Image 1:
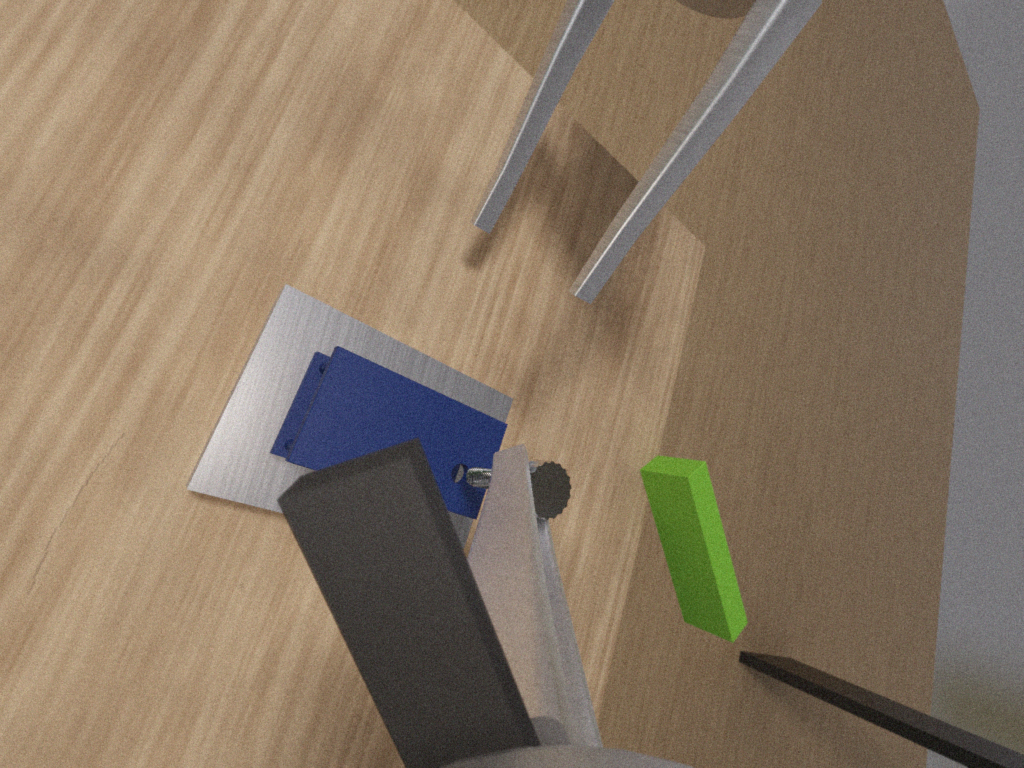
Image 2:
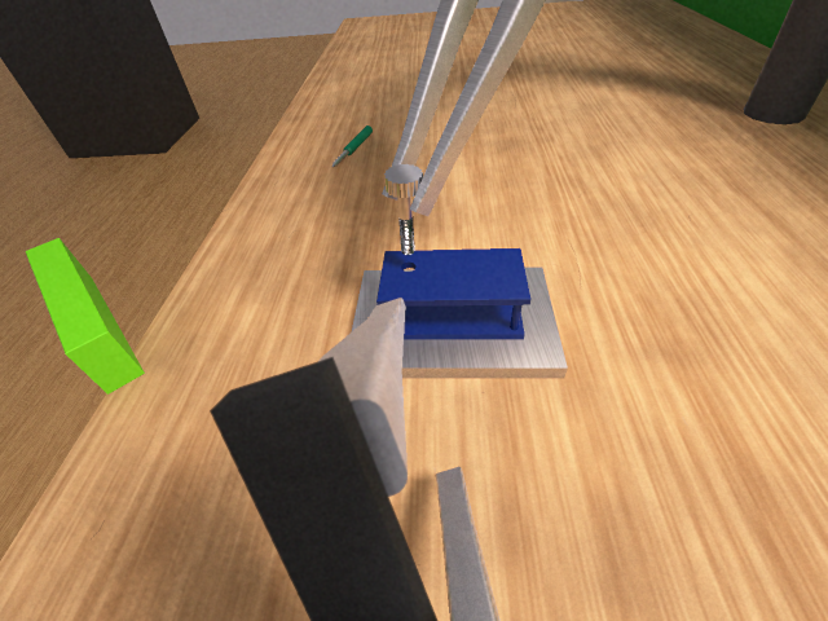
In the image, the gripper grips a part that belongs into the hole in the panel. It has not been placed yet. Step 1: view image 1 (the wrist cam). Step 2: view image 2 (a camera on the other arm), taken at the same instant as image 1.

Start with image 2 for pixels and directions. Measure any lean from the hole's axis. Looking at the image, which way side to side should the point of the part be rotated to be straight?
Right

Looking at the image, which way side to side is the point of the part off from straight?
Left

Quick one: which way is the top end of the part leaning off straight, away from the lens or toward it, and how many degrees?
Toward the lens, 2°

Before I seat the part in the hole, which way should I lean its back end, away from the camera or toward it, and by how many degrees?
Away from the camera, by 2 degrees.
